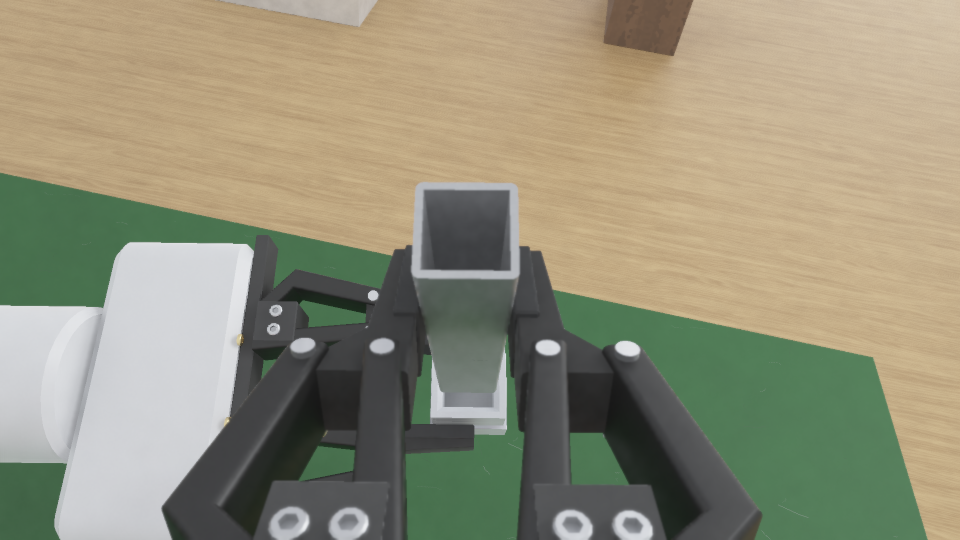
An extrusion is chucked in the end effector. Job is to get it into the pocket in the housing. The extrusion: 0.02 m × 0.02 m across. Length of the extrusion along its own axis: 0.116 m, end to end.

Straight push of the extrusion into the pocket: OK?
Yes. It's lined up and straight, so slide it straight in.
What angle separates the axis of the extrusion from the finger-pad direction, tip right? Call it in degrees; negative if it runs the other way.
0.0
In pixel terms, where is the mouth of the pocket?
(468,380)
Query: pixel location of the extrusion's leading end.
(468,364)
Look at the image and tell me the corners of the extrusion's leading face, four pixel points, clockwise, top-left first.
(441,337), (496,337), (496,393), (439,392)
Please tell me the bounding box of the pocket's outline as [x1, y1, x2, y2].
[442, 354, 494, 406]
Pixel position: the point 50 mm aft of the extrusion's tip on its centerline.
(467,325)
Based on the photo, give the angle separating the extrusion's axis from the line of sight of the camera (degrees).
12.7 deg
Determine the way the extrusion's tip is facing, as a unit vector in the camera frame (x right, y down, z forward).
[0.00, 0.37, 0.93]
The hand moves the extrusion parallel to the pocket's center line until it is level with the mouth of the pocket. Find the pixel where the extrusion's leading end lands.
(468,380)
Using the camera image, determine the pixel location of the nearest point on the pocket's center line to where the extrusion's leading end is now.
(468,364)
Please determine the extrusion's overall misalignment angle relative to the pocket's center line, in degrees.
0.0 deg
